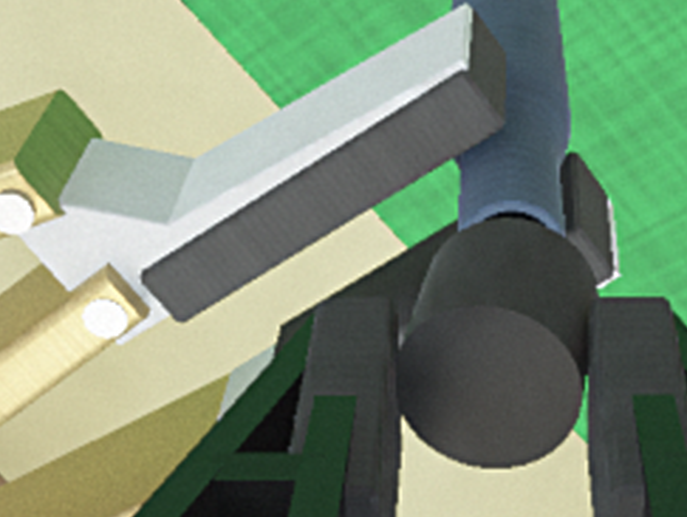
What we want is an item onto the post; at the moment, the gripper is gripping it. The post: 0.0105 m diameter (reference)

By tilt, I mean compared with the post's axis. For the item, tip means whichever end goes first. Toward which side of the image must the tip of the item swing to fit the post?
Left
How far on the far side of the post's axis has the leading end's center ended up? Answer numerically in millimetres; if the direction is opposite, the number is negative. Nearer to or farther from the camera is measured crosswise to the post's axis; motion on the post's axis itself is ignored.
-4.4
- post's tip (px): [511, 250]
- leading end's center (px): [512, 294]
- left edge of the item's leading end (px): [427, 290]
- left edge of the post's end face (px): [456, 252]
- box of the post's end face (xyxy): [456, 201, 566, 298]
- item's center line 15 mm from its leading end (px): [487, 386]
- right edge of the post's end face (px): [566, 249]
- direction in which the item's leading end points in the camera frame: [0.16, -0.45, 0.88]
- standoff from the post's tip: 16.5 mm
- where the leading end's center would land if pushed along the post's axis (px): [510, 209]
